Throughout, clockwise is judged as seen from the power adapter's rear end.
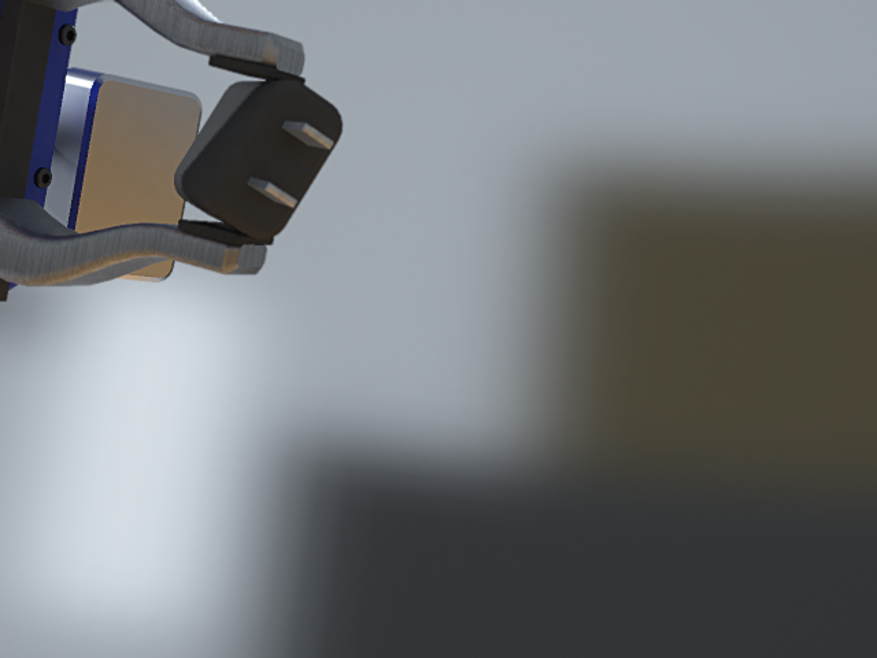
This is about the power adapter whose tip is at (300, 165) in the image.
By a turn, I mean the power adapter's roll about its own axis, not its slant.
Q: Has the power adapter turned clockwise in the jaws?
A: no
